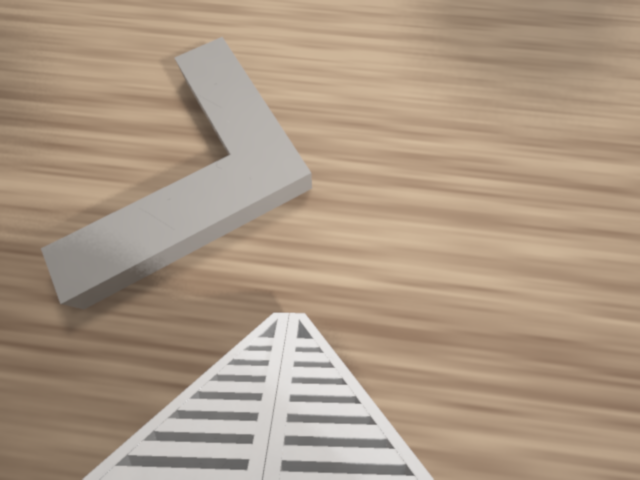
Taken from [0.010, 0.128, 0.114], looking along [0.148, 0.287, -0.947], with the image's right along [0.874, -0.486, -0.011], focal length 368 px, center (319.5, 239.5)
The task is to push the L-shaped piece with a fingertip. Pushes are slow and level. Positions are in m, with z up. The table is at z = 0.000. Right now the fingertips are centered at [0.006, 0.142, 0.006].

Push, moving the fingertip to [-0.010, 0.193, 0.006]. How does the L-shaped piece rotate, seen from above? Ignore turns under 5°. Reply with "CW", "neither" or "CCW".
CW
